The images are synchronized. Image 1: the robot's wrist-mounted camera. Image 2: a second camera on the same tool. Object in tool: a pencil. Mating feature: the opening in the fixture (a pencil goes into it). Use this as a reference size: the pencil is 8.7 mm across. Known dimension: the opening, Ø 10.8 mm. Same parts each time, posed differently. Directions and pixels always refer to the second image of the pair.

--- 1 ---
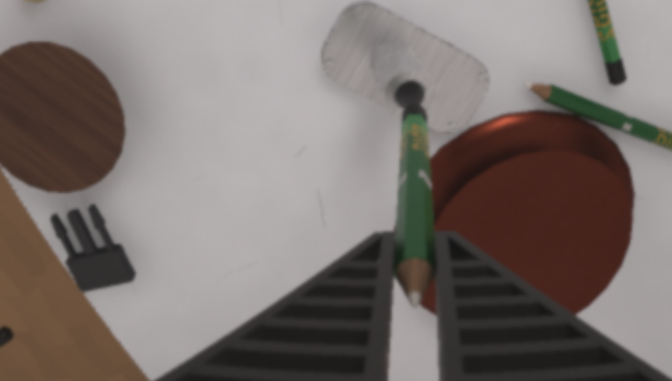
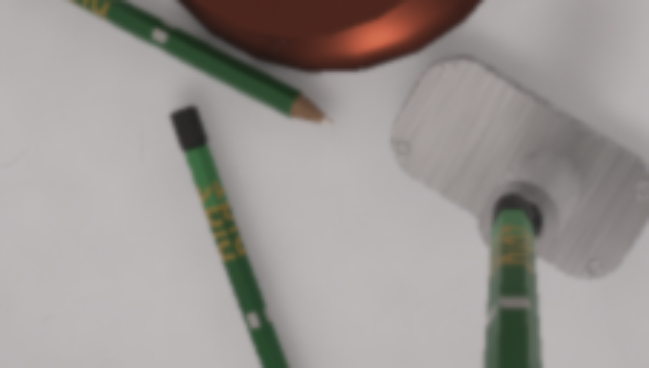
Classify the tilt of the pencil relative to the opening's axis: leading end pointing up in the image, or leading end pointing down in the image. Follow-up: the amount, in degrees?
Up, 4 degrees
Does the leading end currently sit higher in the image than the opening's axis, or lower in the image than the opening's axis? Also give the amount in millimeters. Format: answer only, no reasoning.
Higher, 4.3 mm
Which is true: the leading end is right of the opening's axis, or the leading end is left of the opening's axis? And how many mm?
Left, 0.2 mm

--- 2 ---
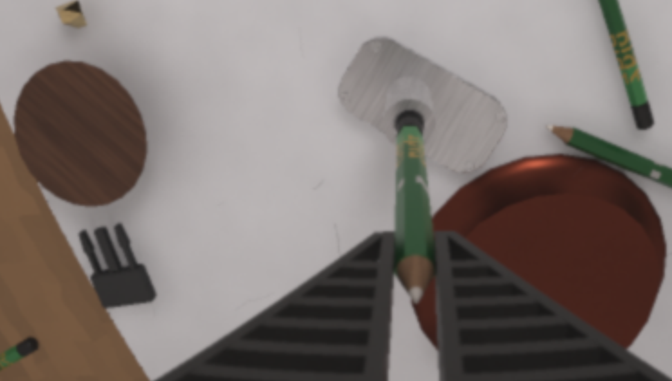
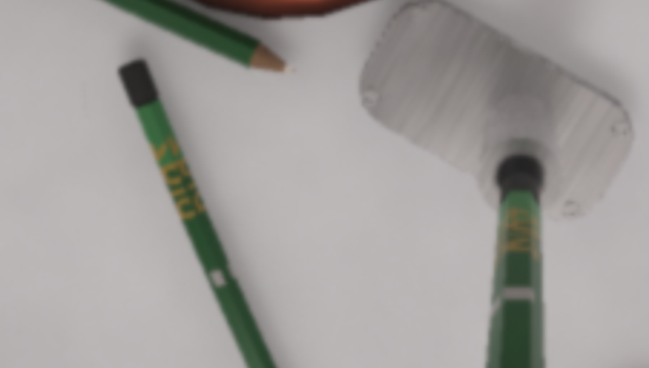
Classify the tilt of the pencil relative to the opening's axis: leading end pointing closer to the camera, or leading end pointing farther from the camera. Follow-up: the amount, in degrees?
0 degrees
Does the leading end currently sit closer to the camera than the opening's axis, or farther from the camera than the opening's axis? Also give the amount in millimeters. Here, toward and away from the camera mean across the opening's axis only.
Farther, 0.7 mm
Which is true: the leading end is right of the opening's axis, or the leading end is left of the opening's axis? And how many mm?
Right, 0.1 mm

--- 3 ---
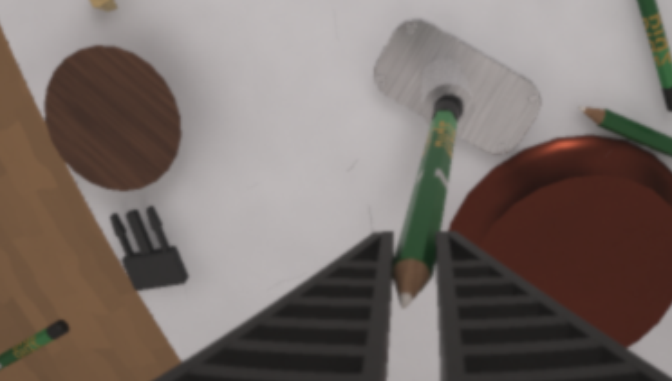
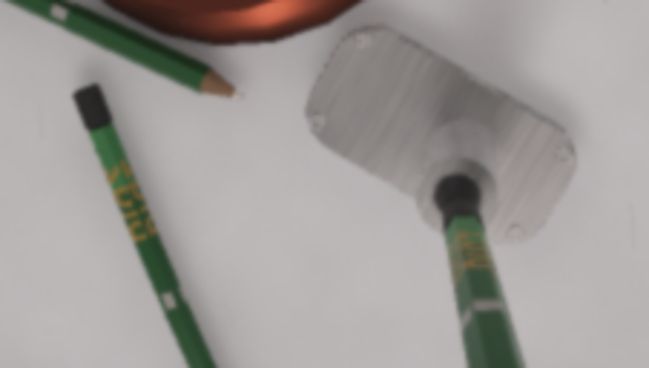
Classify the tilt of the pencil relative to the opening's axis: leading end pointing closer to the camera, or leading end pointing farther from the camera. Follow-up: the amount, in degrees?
Farther, 2 degrees
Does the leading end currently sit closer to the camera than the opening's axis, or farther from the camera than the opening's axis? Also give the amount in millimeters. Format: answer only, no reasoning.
Farther, 1.8 mm
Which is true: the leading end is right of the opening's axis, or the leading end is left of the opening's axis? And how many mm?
Right, 1.6 mm

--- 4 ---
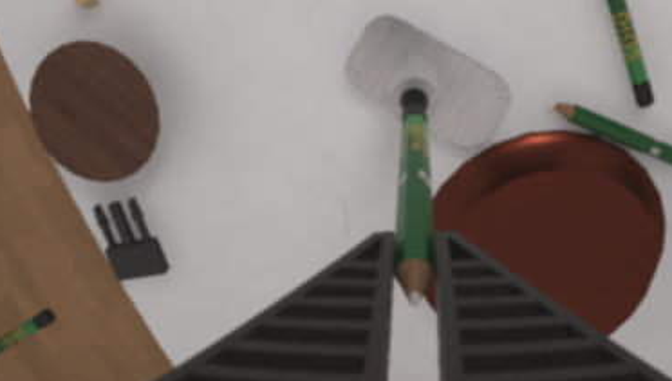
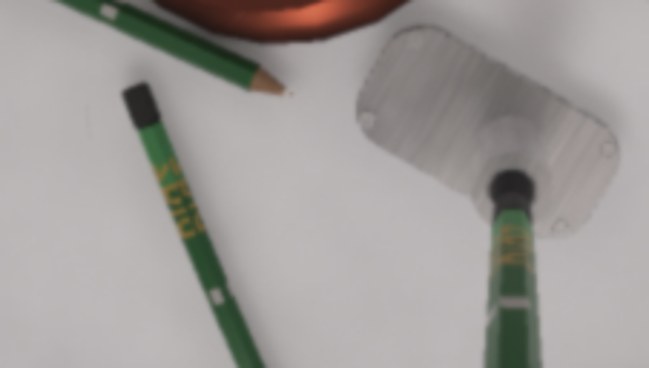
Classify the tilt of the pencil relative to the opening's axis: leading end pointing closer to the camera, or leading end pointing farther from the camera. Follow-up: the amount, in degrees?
0 degrees
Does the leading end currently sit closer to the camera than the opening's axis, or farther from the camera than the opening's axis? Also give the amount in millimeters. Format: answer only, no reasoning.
0.0 mm
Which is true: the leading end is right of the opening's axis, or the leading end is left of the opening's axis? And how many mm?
0.0 mm
